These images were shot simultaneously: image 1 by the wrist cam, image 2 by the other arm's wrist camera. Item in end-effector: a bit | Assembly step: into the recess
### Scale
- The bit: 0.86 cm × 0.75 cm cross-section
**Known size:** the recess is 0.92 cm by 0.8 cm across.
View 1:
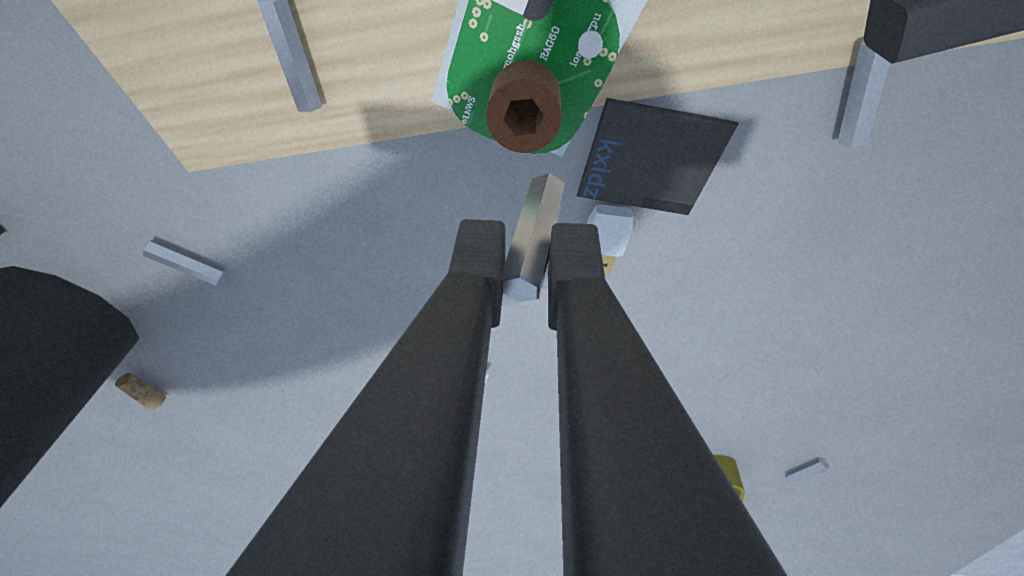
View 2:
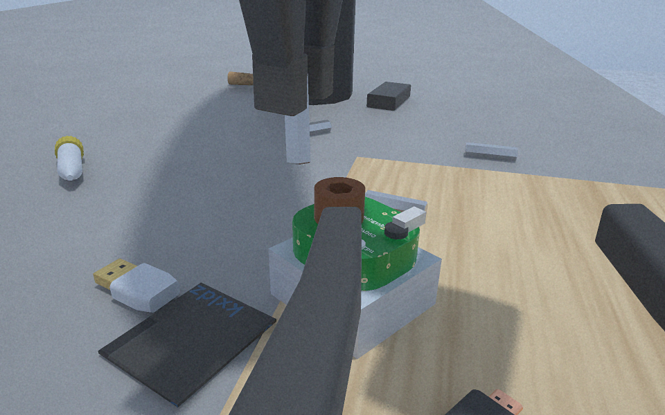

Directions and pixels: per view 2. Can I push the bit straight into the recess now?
Not yet. Swing the bit's back end 11.4° toward the camera, pivoting on its tip. Roll it 21.9° clockwise, as seen from its back end. Shift the bit 13 mm right and 1 mm away from the camera. Then push it straight in.
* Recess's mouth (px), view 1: (523, 118)
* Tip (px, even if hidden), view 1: (548, 187)
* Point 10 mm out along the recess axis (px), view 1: (521, 139)
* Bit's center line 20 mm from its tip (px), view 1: (530, 250)
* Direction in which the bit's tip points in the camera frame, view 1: [0.23, -0.77, 0.60]
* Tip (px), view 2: (298, 162)
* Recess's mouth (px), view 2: (339, 187)
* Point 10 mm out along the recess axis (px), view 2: (340, 159)
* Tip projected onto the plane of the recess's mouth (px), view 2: (299, 188)
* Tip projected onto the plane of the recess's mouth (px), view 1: (548, 166)
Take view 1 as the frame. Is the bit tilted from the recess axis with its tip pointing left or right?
Right
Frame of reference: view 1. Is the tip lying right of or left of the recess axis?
Right
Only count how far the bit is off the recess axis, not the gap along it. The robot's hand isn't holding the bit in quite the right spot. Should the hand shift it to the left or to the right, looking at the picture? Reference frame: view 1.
It should shift it to the left.
